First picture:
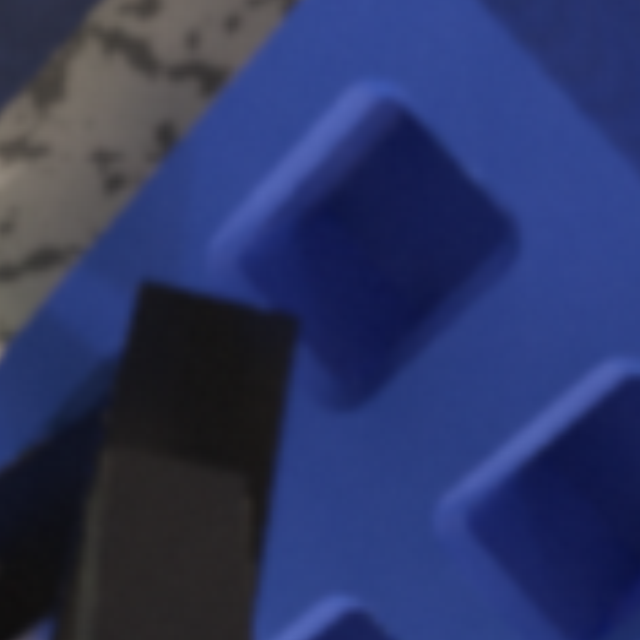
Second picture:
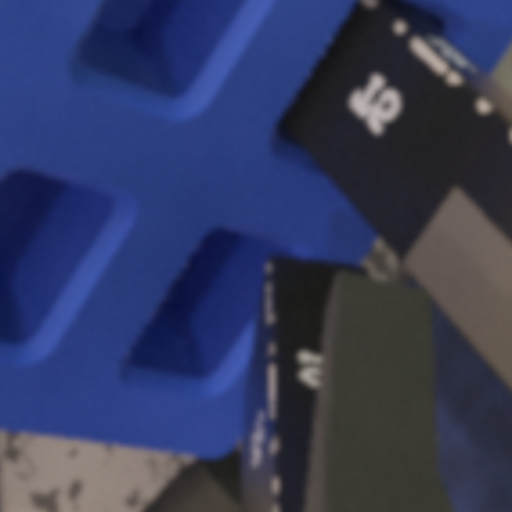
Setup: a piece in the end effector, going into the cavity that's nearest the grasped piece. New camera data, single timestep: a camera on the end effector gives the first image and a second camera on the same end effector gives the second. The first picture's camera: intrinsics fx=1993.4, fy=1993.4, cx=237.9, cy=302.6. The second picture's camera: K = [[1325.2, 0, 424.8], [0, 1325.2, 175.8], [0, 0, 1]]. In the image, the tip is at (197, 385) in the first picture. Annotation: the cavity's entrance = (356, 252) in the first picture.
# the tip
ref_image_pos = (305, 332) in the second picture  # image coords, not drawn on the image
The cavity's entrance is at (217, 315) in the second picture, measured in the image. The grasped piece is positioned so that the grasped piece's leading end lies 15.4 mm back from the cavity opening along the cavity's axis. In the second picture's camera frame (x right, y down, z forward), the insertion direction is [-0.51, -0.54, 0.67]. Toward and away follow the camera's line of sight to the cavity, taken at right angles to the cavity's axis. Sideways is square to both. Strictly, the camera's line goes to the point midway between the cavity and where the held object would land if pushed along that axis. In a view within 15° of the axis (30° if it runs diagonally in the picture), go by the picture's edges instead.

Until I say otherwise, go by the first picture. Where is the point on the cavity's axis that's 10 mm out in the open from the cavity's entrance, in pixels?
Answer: (296, 292)

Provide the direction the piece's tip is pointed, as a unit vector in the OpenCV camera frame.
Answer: [0.12, -0.65, 0.75]

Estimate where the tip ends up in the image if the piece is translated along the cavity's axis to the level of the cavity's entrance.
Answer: (293, 319)

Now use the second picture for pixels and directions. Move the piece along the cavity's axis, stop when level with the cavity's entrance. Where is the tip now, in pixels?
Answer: (252, 260)

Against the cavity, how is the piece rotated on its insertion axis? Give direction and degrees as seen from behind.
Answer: Anticlockwise 22°

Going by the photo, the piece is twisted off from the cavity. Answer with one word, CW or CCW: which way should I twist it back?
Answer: CW

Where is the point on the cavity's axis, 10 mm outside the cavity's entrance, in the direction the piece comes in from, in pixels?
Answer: (249, 362)

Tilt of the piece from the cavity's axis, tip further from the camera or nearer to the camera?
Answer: further

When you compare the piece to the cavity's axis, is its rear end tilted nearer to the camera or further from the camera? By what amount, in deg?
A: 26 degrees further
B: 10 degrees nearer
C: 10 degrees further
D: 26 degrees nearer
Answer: D

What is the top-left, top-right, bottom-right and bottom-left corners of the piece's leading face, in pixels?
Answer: (273, 256), (363, 268), (336, 404), (248, 394)

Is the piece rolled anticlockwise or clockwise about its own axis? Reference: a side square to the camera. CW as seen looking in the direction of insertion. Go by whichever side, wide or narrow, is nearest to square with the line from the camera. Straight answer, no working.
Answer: clockwise

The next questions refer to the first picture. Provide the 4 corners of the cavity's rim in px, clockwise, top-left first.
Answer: (378, 92), (509, 237), (335, 401), (216, 266)

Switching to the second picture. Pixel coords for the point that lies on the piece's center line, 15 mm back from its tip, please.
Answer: (310, 392)

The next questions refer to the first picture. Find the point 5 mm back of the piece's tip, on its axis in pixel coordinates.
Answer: (188, 429)

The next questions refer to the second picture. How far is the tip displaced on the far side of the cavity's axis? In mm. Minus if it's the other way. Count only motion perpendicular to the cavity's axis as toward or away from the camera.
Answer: -4.8
